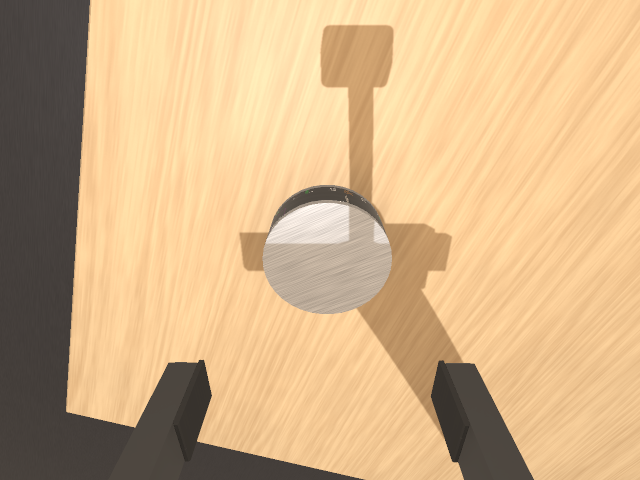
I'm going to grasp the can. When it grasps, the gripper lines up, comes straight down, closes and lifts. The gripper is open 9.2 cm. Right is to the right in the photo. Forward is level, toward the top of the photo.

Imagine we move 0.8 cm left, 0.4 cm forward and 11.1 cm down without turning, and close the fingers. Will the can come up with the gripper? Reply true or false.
false
